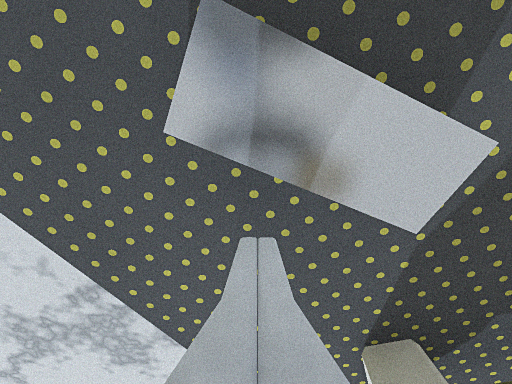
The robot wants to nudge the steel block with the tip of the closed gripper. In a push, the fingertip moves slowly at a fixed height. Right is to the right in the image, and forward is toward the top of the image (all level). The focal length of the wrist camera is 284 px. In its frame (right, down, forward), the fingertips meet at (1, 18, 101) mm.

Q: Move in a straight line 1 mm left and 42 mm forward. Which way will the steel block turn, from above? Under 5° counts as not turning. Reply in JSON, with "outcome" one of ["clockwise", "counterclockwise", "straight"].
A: {"outcome": "clockwise"}

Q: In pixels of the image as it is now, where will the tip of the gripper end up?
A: (256, 125)

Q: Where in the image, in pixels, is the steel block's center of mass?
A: (322, 124)

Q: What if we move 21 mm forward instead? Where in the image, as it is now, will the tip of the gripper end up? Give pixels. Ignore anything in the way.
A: (258, 192)

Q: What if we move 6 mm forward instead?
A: (257, 229)

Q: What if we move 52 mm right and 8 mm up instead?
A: (414, 258)

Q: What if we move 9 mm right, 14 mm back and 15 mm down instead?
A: (279, 244)

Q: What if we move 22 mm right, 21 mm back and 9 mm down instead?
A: (310, 268)
